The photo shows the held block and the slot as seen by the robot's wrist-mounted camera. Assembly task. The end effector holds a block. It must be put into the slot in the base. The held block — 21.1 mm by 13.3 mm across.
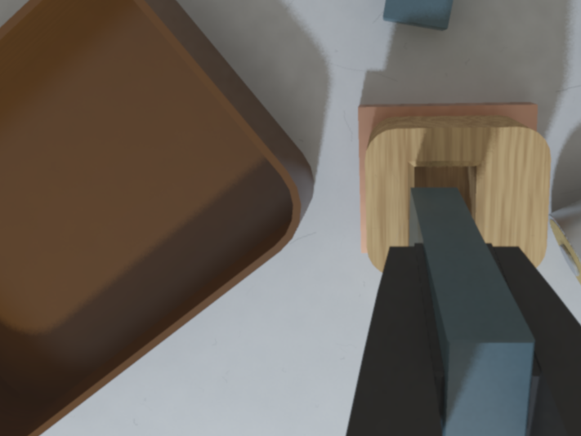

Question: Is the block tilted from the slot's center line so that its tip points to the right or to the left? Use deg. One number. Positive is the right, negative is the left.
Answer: -1
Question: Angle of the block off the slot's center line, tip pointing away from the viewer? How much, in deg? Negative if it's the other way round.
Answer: -4
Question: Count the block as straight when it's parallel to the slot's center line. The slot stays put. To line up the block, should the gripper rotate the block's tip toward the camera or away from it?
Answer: Rotate the tip 4° away from the camera.
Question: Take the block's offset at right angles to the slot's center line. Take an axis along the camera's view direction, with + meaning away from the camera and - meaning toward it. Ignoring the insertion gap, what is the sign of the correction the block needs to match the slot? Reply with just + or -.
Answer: -
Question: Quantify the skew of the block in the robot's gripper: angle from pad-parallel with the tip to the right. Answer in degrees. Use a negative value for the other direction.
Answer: 0
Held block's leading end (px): [432, 221]
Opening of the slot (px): [445, 210]
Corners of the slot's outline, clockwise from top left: [414, 168], [477, 167], [476, 252], [414, 252]
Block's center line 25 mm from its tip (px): [444, 259]
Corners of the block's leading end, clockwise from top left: [410, 187], [457, 187], [453, 255], [408, 255]
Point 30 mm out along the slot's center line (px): [458, 247]
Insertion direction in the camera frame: [0.04, -0.20, 0.98]
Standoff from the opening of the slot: 3.2 mm
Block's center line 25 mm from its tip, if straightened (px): [440, 253]
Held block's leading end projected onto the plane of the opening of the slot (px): [431, 218]
